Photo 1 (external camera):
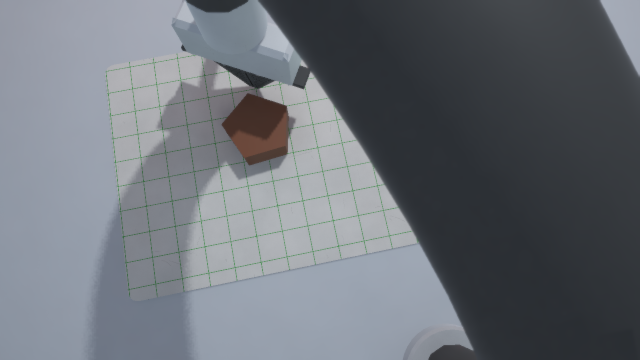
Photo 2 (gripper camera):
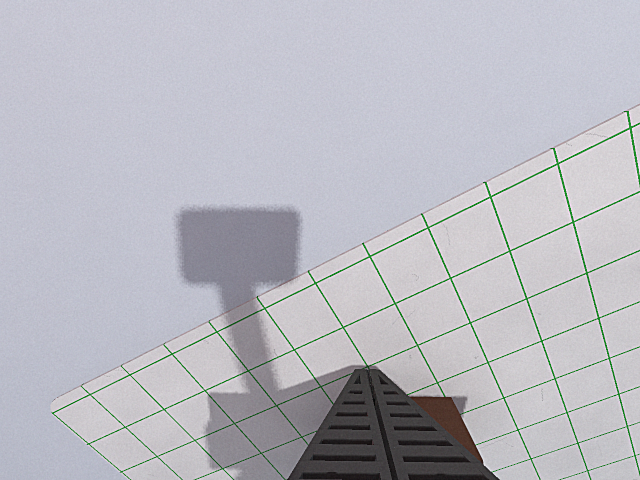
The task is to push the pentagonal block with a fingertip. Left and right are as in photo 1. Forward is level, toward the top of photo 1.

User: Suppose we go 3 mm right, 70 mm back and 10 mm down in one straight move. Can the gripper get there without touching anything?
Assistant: No
